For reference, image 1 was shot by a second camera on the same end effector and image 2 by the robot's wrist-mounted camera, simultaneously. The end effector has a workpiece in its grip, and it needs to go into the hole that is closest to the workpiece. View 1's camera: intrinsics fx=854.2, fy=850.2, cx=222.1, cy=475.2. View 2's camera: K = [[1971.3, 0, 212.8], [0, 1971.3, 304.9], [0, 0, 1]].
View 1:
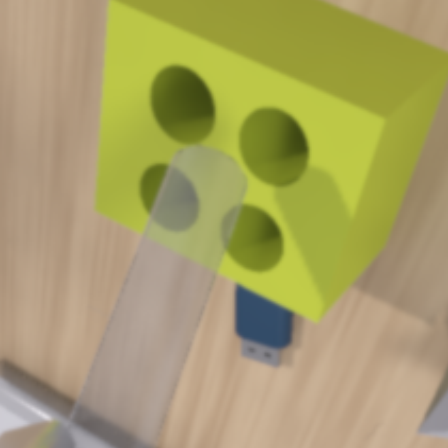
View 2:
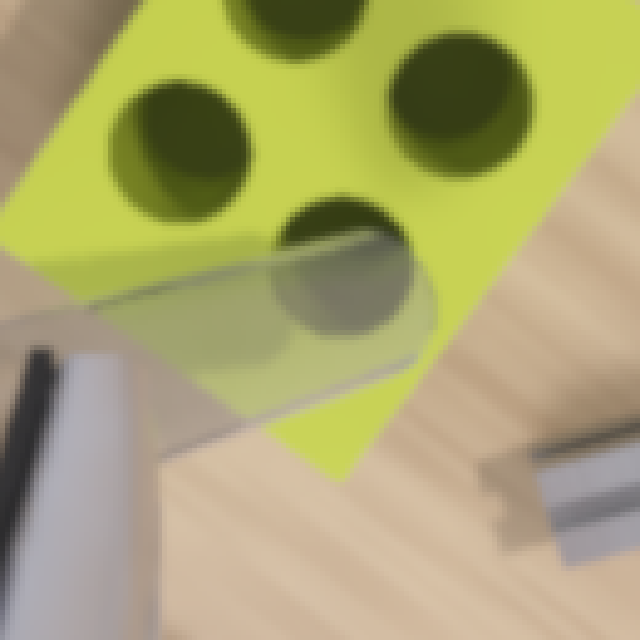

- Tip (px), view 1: [210, 171]
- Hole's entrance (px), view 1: [273, 147]
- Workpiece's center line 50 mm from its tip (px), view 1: [132, 383]
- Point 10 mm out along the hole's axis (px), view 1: [252, 164]
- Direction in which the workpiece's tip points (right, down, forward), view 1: [0.29, -0.91, 0.31]
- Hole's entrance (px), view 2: [341, 267]
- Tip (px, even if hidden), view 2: [374, 304]
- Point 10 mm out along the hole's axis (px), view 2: [340, 282]
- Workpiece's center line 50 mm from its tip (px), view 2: [112, 387]
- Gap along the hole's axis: 24.3 mm
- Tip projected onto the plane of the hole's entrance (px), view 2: [373, 264]
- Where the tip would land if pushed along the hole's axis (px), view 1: [266, 130]

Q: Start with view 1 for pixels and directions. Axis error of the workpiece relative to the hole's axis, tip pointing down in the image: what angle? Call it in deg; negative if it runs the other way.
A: -26

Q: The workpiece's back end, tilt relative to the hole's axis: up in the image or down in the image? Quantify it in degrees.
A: Down, 26 degrees

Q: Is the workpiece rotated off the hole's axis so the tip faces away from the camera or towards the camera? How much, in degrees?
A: Towards, 11 degrees
